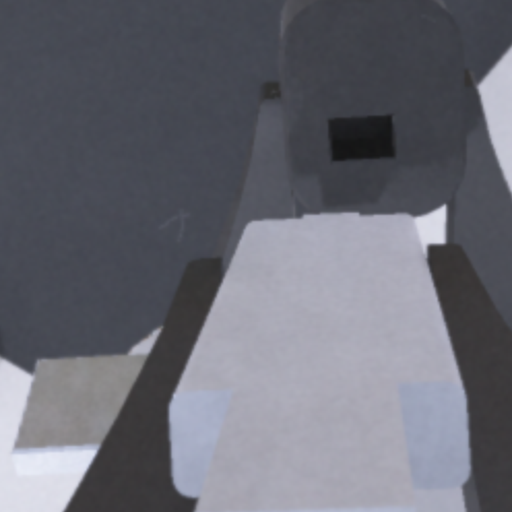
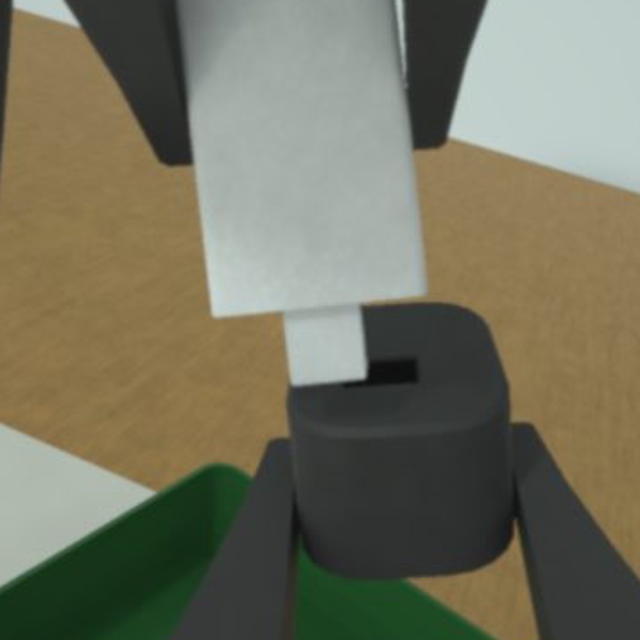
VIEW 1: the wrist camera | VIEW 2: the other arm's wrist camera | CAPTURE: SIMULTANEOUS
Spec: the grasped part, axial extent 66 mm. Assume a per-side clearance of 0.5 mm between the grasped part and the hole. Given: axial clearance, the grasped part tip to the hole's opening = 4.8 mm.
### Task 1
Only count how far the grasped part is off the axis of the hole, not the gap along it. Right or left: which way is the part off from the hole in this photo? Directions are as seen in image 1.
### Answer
It's off to the left.
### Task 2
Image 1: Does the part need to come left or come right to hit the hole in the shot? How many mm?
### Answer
Right, 5 mm
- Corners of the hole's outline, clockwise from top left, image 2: [344, 361], [415, 356], [418, 381], [343, 386]
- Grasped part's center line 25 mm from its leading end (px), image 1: [327, 302]
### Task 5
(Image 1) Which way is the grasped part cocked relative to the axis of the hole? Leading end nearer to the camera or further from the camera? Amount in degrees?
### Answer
13.3° further
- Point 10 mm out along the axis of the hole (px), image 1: [368, 174]
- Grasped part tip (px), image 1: [332, 231]
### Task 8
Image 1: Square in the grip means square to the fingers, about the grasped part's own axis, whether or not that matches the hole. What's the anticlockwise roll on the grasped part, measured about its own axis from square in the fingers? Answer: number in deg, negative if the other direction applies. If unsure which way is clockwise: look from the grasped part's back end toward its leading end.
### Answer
-0.4
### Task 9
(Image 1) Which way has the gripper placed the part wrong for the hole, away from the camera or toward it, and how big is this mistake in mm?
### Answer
Away from the camera, 9 mm.
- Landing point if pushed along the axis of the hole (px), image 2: [334, 422]
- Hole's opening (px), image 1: [362, 139]
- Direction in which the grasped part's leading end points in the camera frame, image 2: [0.11, 0.99, 0.03]
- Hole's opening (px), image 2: [380, 371]
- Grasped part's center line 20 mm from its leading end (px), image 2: [305, 155]
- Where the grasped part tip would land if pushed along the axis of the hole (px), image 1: [331, 213]
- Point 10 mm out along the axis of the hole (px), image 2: [373, 280]
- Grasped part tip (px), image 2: [330, 375]
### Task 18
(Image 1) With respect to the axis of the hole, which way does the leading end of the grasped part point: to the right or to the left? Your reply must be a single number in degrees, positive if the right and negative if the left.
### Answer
+1.4
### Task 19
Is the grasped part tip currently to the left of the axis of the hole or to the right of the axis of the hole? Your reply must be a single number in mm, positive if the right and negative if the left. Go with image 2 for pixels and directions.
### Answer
-5
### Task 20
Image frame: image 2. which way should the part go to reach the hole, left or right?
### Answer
right
